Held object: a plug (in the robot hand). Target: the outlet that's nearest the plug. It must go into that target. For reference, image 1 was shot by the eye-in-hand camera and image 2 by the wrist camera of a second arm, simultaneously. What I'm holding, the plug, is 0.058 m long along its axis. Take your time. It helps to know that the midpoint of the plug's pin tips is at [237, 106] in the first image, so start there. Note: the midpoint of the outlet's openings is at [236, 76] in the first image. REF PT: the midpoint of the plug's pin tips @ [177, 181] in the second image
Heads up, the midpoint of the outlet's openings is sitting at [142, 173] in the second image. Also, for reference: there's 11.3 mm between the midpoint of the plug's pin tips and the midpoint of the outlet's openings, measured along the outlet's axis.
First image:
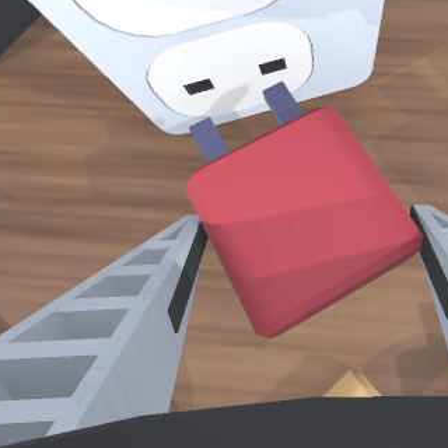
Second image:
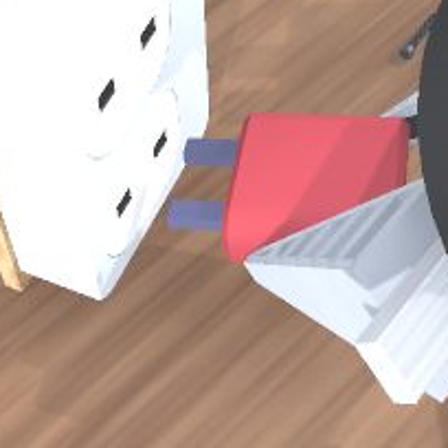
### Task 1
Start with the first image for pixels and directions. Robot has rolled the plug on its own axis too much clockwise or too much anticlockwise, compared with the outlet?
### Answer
clockwise
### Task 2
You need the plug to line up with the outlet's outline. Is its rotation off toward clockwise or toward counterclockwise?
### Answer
It's off toward clockwise.
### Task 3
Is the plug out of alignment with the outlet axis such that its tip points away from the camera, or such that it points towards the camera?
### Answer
Away
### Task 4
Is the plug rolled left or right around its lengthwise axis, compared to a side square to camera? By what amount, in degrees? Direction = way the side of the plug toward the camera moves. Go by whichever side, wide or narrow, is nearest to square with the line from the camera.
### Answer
Right, 5°
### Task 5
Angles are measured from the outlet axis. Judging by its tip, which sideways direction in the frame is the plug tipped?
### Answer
Left
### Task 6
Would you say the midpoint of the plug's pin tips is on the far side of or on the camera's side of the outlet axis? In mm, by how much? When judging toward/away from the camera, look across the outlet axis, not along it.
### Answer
Camera's side, 3.3 mm
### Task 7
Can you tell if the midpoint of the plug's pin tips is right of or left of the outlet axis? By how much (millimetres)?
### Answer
Left, 1.8 mm
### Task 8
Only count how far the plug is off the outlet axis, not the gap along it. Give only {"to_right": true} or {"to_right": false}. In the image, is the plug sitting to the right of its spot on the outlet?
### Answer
{"to_right": false}
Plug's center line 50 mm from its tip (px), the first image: [328, 263]
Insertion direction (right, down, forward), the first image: [-0.28, -0.94, 0.21]
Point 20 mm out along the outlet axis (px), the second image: [210, 195]
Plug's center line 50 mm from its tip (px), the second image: [371, 191]
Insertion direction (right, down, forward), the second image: [-0.90, -0.32, 0.30]
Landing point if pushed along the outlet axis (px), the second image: [138, 168]
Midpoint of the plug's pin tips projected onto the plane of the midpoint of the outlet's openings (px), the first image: [228, 71]
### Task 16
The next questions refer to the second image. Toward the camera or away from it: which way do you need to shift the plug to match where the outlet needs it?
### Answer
Away
